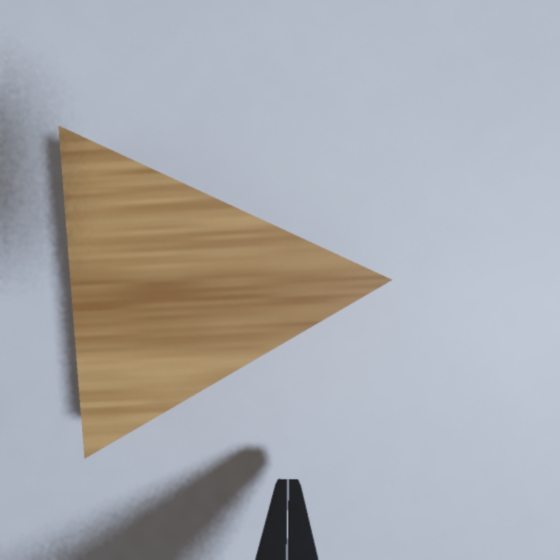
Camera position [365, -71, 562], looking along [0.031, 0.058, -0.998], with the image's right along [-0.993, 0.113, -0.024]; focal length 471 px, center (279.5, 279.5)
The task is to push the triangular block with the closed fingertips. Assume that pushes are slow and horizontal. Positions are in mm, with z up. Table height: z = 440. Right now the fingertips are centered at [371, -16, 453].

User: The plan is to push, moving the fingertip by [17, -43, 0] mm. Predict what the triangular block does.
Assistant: It slides along with almost no turn.

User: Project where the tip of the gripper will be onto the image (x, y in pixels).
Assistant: [194, 310]

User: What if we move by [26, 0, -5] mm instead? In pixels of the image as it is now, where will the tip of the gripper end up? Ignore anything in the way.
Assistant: [185, 483]

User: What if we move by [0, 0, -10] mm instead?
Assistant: [288, 465]

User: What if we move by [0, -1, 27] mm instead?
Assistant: [287, 552]
